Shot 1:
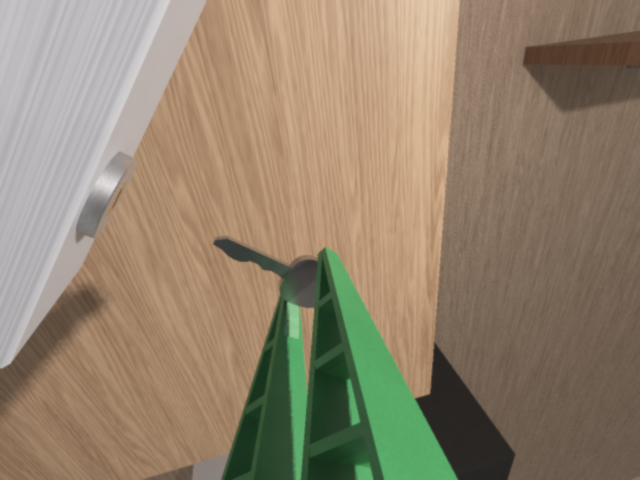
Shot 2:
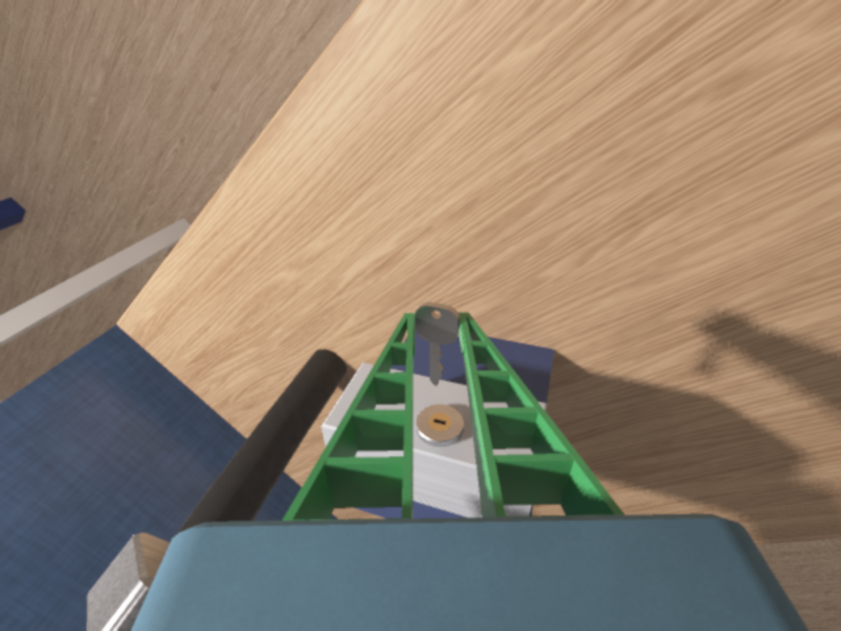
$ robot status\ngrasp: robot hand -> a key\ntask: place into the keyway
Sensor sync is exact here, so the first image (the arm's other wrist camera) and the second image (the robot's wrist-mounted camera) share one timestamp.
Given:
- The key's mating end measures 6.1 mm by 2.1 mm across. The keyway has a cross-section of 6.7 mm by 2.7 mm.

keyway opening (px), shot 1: [116, 198]
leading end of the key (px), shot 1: [214, 240]
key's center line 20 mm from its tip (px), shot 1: [268, 264]
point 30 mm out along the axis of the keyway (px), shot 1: [214, 241]
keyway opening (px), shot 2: [439, 421]
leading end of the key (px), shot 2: [436, 384]
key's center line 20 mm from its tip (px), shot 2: [436, 352]
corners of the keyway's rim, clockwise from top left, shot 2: [434, 418], [446, 421], [445, 425], [432, 422]
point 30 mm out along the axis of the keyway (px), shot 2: [440, 380]
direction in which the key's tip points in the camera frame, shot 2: [0.01, 0.81, 0.59]
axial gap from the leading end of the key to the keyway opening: 29.1 mm
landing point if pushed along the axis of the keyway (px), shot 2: [435, 424]
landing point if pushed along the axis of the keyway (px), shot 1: [116, 197]

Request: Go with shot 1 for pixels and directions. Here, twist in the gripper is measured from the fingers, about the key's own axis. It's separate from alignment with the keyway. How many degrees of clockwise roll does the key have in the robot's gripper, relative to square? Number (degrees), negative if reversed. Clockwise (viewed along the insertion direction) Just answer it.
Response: +19

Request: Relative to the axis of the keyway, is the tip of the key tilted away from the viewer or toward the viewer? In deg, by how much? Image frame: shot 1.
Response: 0°

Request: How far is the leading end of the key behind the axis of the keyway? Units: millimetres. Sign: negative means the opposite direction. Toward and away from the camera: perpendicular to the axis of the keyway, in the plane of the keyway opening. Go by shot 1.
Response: -2.7

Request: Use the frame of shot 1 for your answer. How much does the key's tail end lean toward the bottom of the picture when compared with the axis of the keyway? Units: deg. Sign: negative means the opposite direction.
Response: 0
